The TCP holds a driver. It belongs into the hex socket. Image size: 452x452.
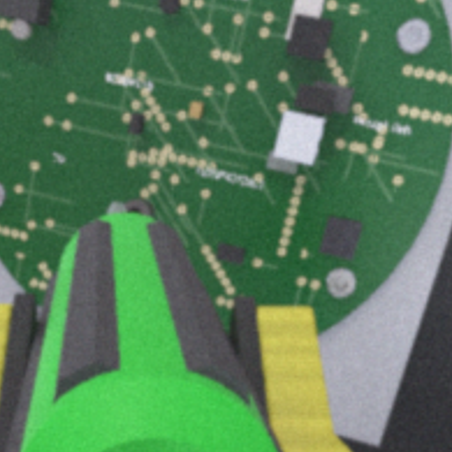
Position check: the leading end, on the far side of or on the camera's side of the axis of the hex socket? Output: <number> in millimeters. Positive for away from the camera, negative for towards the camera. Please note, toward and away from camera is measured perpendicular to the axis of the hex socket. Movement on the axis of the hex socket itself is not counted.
-4.2
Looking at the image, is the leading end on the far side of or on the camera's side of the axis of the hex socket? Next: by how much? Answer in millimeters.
4.2 mm to the camera's side
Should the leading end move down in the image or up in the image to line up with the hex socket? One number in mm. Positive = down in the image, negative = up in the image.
+2.3
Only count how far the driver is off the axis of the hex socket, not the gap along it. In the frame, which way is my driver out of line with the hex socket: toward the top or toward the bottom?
top
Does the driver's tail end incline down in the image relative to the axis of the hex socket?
Yes
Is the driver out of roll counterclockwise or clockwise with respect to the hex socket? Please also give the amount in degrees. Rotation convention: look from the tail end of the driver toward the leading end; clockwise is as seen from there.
Can't tell exactly from this view: somewhere between 21° clockwise and 13° counterclockwise. I'd look again from closer, or from another side.
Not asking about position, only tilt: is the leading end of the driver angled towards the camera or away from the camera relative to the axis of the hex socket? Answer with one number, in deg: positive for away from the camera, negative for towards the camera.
+15
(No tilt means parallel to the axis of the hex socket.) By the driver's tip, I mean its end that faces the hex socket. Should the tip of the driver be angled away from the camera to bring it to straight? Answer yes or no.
no
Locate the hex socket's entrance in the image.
(134, 215)
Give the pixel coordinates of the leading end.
(117, 210)
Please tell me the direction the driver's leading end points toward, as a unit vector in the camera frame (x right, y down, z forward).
[-0.04, -0.35, 0.93]
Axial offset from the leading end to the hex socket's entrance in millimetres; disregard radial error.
26.0 mm
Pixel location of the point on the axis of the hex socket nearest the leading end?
(103, 226)
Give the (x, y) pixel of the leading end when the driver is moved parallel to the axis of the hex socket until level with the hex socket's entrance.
(147, 200)
